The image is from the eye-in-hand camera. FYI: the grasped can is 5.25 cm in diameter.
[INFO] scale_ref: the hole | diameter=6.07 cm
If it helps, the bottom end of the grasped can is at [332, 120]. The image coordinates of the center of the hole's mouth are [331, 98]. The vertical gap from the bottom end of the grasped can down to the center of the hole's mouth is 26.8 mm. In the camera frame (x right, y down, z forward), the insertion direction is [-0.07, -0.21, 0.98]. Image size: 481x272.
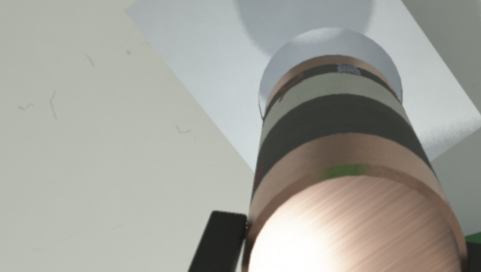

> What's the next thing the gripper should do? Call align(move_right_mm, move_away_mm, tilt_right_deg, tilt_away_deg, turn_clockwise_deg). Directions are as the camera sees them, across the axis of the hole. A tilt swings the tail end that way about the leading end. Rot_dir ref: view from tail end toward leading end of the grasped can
align(0.6, -0.1, 0, 0, 0)
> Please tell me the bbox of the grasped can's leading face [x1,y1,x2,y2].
[269, 58, 395, 179]
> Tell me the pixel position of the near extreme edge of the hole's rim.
[320, 28]
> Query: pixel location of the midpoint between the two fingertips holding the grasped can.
[353, 239]
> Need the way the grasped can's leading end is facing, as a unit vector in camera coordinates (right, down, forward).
[-0.07, -0.21, 0.98]
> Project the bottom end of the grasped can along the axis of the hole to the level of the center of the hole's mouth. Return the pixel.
[329, 99]
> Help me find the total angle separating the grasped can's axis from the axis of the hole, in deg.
0
